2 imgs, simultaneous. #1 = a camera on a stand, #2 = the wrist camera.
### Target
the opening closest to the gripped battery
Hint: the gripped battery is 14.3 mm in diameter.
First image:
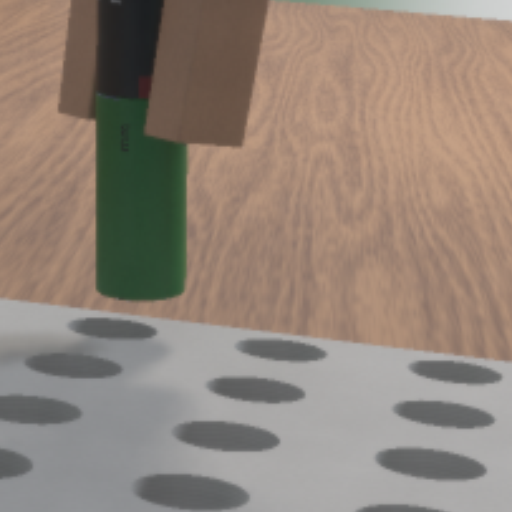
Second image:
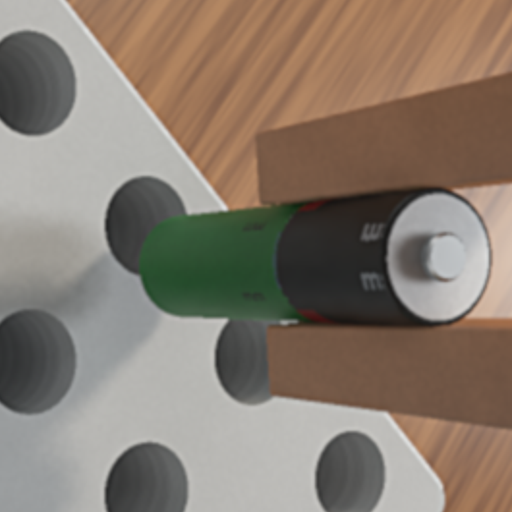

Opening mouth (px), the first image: (112, 328)
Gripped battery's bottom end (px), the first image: (140, 290)
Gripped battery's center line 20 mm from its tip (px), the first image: (141, 166)
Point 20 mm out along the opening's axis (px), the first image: (121, 205)
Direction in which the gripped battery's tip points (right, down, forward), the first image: [0.00, 0.99, 0.17]
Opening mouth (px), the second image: (147, 226)
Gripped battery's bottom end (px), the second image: (182, 266)
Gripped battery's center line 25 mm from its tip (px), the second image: (290, 262)
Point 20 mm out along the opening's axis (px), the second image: (235, 217)
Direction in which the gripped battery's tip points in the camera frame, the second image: [-0.34, -0.01, 0.94]
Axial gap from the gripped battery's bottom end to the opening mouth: 7 mm
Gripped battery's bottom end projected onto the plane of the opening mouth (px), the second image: (151, 267)
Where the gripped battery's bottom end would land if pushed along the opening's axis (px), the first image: (136, 337)
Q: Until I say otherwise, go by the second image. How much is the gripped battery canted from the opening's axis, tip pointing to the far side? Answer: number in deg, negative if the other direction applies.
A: +5
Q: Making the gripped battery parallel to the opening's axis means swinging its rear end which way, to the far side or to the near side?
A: Far side
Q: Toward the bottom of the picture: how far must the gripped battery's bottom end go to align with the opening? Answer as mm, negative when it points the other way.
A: -6
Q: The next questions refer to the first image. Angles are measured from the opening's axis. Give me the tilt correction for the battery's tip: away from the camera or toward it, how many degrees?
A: Toward the camera, 3°
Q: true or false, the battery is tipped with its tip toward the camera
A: false
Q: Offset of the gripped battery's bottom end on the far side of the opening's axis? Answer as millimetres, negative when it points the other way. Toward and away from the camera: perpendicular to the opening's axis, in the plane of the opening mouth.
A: -5
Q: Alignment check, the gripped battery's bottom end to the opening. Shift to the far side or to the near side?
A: Far side
